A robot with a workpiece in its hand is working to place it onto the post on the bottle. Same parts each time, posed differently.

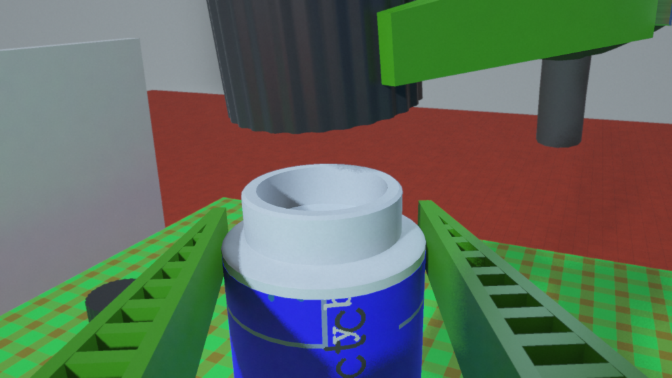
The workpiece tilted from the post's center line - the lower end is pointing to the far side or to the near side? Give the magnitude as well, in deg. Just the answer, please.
5° to the far side
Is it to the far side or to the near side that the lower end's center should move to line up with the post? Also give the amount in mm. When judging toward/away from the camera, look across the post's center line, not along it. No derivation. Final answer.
1.6 mm to the far side
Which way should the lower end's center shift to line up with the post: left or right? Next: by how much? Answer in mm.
1.7 mm left
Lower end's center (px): (325, 101)
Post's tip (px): (321, 186)
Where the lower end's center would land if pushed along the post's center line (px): (327, 188)
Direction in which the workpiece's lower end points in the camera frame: [0.10, 0.91, 0.40]

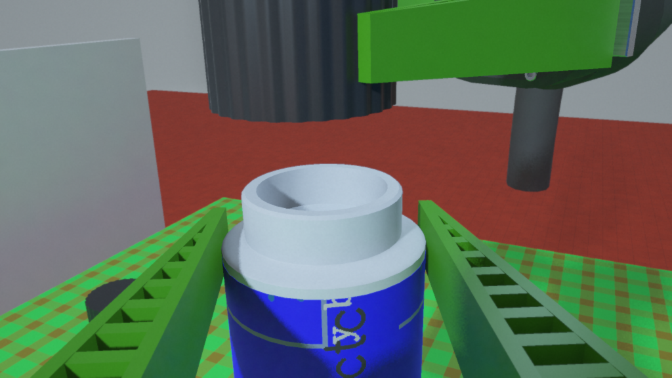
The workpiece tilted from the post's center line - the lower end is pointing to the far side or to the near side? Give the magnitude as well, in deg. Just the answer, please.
0°
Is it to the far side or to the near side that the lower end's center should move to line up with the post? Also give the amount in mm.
5.2 mm to the near side
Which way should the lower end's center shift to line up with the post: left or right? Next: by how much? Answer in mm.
4.5 mm right
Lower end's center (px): (303, 102)
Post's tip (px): (321, 186)
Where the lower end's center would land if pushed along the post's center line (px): (307, 181)
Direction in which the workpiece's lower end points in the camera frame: [0.02, 0.94, 0.33]
